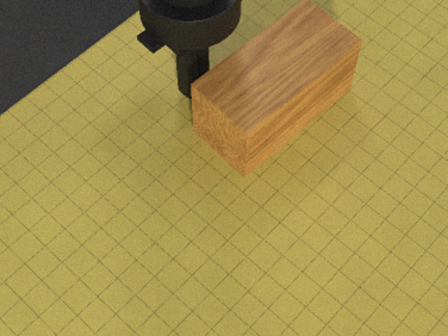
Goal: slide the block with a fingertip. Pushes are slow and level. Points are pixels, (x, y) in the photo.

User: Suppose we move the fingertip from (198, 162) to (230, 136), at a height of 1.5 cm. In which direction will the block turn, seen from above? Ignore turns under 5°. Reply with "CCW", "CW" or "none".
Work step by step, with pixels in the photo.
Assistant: In the photo, it goes mostly right.
The center of mass is at (275, 86). Projected to the push's height, it's at (274, 100).
The push's line passes through the center of mass.
Pushing right, through the center of mass, slides it with almost no turn.
Answer: none
